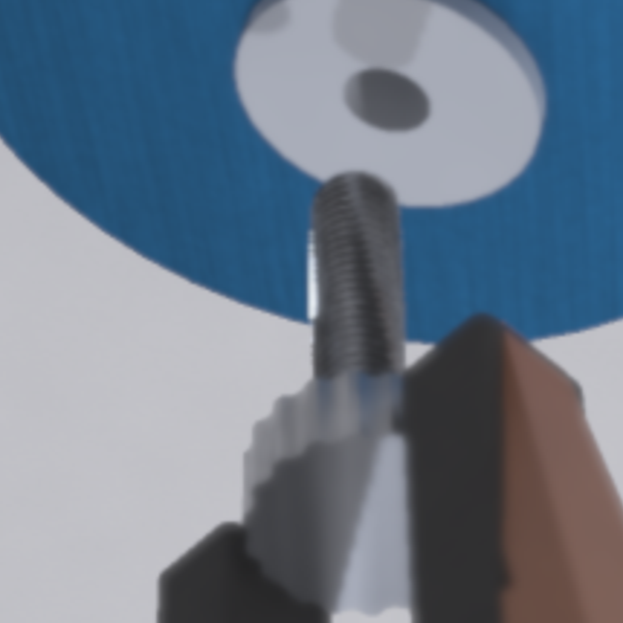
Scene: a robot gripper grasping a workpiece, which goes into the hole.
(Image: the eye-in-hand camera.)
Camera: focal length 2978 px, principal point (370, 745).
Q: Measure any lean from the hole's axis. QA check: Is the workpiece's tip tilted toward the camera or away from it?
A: The tip is tilted 18° away from the camera.
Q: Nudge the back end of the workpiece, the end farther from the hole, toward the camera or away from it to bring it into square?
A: Away from it
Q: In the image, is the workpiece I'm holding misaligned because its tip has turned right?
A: No
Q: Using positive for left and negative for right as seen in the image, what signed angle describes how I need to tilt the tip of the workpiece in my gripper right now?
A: -11°
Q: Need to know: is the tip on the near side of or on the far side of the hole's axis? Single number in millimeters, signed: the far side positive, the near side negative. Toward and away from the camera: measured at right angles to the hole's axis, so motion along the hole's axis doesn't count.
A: -1.1
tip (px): (355, 205)
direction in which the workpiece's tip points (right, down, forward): [-0.02, -0.71, 0.70]
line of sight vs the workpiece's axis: 35°
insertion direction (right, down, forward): [0.23, -0.85, 0.48]
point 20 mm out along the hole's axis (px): (302, 373)
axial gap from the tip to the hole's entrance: 8.8 mm
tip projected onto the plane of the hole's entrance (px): (390, 89)
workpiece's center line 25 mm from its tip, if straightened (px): (241, 571)
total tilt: 21°
